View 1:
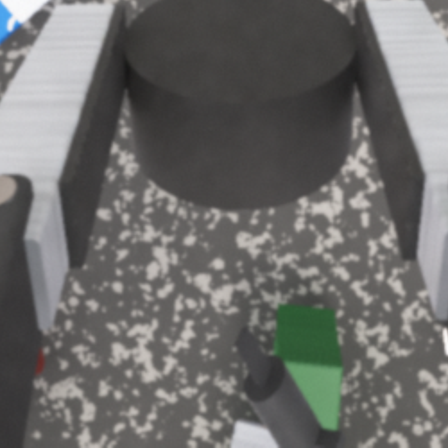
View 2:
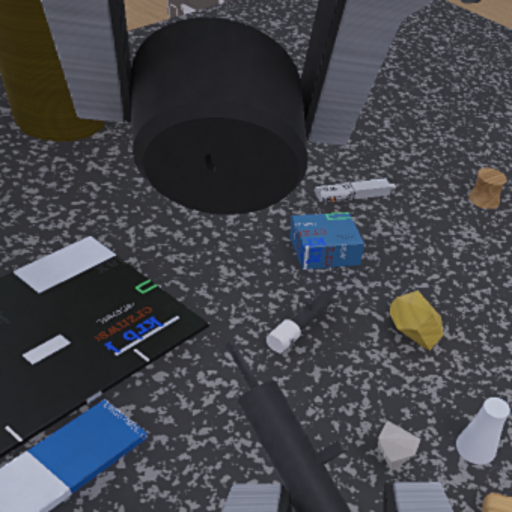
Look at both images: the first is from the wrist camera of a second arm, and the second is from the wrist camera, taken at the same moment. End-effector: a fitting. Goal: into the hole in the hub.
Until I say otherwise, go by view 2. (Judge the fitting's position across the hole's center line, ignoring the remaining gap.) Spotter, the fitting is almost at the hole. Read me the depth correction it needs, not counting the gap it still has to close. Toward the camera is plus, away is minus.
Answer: -2 mm

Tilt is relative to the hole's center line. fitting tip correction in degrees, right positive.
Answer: 25

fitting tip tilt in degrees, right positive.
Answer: -25

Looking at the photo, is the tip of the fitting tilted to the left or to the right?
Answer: To the left.

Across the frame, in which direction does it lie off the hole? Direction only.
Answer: right

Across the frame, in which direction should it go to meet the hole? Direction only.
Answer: left

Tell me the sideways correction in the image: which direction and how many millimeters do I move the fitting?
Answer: Left, 3 mm

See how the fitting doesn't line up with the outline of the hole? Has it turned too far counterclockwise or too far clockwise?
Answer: counterclockwise

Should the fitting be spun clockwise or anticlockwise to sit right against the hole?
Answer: clockwise
